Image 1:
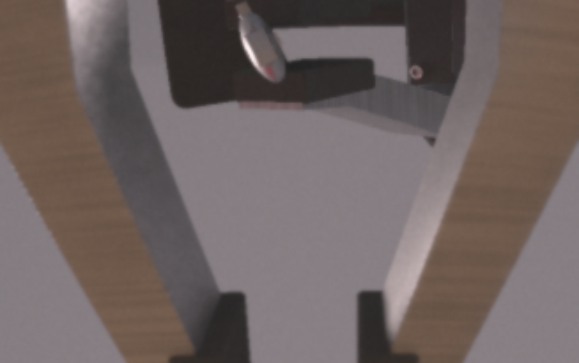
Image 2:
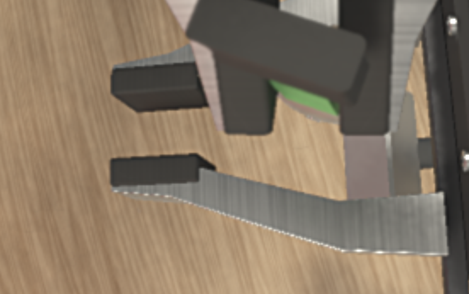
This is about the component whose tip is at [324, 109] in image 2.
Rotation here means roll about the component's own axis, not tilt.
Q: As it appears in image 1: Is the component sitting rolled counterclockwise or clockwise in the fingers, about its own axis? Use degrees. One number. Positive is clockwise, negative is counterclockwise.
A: -20

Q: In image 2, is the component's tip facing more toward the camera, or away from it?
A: Away

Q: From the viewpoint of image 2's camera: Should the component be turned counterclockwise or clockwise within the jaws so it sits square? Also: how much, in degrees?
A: 20° counterclockwise
